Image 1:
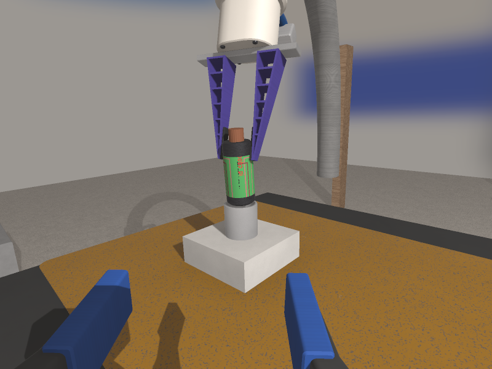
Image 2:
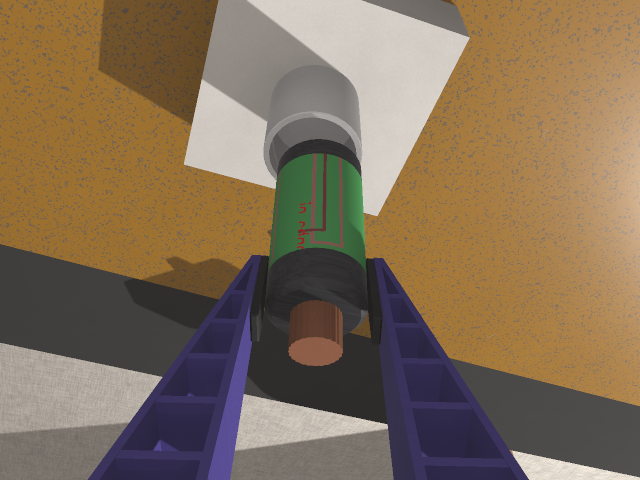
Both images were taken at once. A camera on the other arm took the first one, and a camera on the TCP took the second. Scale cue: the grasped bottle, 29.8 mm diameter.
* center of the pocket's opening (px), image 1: [240, 203]
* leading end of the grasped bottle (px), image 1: [241, 201]
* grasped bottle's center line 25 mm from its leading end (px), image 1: [239, 178]
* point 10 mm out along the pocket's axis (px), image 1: [240, 194]
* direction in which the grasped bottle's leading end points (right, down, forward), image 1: [0.07, 0.95, 0.31]
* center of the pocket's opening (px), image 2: [312, 155]
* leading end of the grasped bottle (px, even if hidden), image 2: [319, 168]
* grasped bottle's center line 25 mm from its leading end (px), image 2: [318, 218]
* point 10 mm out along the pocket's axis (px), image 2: [312, 172]
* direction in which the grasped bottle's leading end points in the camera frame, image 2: [0.01, -0.74, 0.67]
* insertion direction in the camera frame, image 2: [0.01, -0.67, 0.74]
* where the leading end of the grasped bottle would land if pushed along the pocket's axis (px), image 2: [319, 163]
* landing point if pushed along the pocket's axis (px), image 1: [241, 204]
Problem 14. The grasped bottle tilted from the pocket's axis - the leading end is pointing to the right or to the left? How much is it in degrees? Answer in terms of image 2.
0 degrees
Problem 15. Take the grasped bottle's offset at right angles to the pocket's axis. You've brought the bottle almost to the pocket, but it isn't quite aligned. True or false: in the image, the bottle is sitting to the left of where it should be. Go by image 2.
False
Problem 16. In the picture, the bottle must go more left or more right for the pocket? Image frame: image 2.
More left
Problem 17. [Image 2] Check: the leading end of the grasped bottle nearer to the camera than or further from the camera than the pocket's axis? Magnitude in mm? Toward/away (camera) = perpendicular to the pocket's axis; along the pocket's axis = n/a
3.3 mm further
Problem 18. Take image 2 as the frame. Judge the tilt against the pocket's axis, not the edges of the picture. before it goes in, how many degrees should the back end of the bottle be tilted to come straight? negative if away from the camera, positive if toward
+5°
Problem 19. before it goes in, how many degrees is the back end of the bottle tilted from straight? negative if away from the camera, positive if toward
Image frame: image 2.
-5°
